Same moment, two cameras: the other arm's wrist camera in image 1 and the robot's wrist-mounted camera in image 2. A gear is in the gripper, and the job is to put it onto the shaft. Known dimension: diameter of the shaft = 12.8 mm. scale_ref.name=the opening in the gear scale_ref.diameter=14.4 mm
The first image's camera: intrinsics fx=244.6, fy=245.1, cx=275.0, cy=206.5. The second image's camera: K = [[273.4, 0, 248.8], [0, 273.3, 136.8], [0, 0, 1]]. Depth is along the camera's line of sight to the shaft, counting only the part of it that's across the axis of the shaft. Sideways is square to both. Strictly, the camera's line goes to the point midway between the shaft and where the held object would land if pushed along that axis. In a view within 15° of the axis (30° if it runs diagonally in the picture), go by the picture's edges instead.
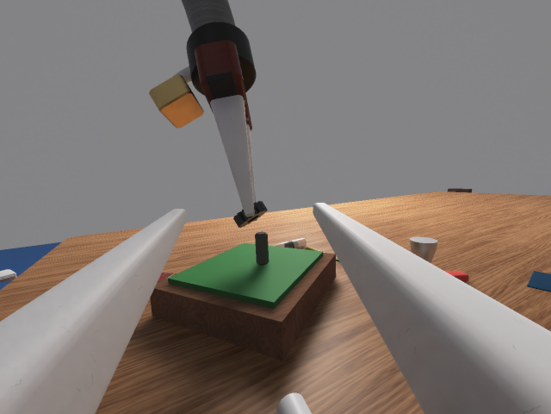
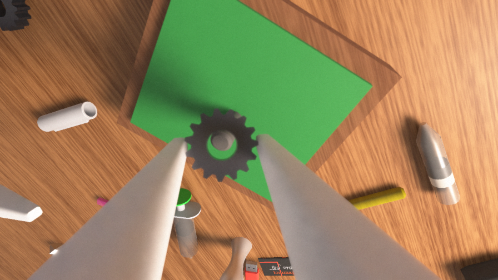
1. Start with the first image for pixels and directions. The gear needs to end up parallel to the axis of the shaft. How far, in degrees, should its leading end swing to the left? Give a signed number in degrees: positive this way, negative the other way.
+28.4

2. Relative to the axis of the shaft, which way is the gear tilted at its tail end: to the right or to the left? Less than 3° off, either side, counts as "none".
Left

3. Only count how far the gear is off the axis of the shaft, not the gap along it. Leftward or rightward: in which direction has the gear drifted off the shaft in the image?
Leftward

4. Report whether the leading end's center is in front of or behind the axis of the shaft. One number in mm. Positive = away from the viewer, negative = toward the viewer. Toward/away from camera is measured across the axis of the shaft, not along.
+5.7

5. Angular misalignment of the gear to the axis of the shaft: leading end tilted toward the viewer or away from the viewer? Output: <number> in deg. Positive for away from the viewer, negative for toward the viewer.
-19.4

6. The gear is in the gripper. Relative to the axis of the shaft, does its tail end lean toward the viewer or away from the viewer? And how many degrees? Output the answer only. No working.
Away, 19.4°
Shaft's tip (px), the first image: [261, 232]
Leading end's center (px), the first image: [253, 218]
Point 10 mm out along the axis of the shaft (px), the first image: [260, 223]
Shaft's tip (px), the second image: [220, 142]
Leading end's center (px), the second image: [221, 144]
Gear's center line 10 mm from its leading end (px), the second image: [221, 145]
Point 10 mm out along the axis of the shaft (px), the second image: [215, 152]
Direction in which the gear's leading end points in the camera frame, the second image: [-0.10, 0.01, 1.00]
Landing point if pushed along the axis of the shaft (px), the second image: [228, 132]
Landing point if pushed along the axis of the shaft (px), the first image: [254, 232]
